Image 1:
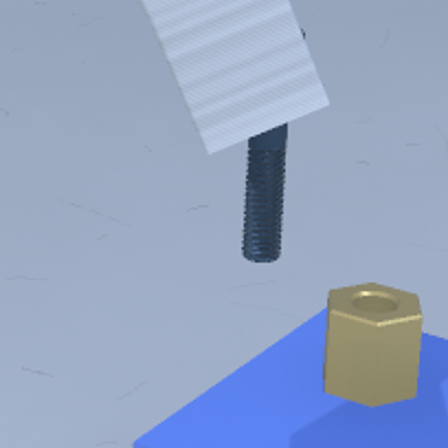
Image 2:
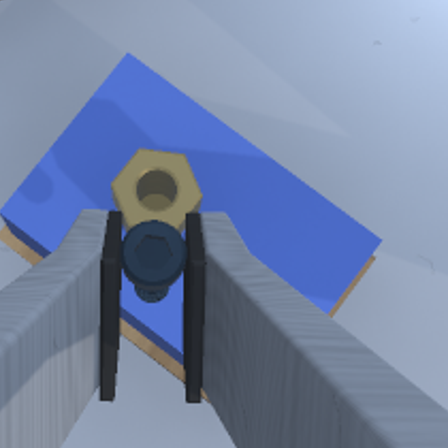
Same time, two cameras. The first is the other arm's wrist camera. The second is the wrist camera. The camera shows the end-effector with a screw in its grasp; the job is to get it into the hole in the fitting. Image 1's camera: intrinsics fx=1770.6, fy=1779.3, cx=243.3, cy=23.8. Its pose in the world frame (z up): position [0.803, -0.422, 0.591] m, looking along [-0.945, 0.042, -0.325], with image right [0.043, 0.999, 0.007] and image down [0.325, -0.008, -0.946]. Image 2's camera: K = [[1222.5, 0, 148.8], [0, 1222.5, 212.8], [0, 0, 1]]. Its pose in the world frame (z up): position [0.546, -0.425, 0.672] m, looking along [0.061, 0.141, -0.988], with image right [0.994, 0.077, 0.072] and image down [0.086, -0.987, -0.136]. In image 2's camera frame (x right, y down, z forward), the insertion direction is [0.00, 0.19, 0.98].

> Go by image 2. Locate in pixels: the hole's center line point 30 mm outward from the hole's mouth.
(158, 147)
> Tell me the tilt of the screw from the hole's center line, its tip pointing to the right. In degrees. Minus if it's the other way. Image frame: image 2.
0
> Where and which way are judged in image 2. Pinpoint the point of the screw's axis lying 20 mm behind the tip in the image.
(152, 268)
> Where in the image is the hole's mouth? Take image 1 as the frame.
(375, 301)
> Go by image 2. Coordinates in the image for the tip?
(151, 286)
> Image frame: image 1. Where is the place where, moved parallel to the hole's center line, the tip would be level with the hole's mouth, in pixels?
(258, 299)
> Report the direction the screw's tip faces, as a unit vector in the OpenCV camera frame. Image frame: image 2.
[0.00, 0.19, 0.98]
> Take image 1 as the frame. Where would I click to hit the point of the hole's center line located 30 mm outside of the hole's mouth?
(388, 115)
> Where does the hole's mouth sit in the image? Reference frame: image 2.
(156, 189)
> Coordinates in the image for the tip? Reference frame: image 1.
(261, 255)
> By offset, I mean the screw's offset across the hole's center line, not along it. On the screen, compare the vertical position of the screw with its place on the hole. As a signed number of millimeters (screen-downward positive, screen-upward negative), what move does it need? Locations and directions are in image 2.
-18.0 mm
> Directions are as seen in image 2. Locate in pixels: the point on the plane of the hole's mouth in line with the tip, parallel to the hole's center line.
(151, 291)
